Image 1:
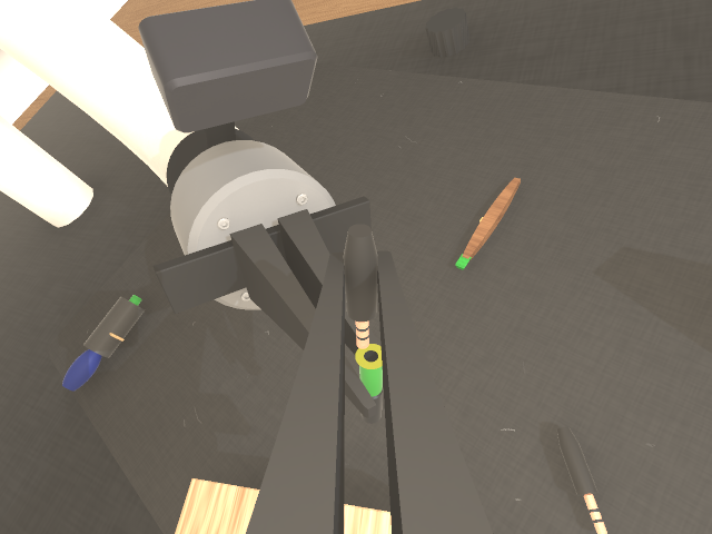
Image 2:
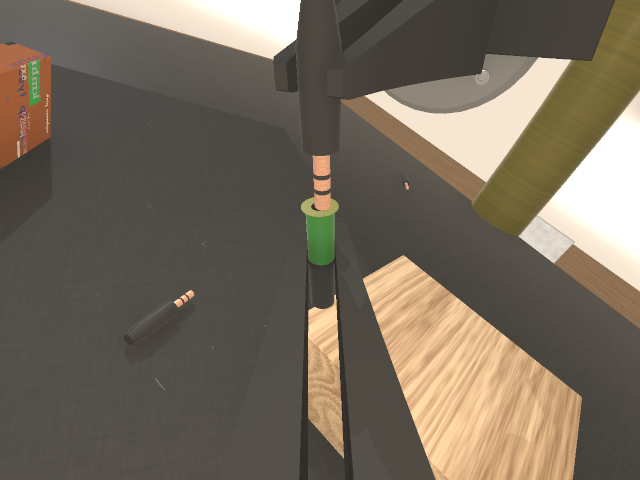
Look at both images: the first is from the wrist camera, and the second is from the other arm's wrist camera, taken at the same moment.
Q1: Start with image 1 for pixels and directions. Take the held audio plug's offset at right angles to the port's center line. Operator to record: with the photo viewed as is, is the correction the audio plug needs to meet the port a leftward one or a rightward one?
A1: Rightward

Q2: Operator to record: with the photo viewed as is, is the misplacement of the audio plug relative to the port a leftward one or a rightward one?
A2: Leftward

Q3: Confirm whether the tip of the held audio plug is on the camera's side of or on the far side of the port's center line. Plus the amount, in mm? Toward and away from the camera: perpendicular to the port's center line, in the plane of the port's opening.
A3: far side, 2.6 mm

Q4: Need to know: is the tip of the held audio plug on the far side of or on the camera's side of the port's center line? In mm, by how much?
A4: far side, 2.6 mm
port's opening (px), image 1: [371, 356]
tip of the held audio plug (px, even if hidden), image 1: [362, 345]
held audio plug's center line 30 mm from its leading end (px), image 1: [360, 263]
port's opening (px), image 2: [319, 206]
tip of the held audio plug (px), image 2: [322, 208]
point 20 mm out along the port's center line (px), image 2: [317, 120]
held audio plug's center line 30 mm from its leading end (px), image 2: [318, 58]
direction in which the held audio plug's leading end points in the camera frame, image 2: [0.03, 0.78, 0.62]
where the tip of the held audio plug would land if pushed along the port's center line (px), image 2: [322, 214]
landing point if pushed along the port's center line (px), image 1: [362, 348]

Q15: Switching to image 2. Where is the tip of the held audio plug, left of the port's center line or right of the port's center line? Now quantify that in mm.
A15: right, 0.7 mm

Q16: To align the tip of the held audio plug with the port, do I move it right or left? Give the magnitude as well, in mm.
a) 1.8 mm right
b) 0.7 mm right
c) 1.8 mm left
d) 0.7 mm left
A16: d
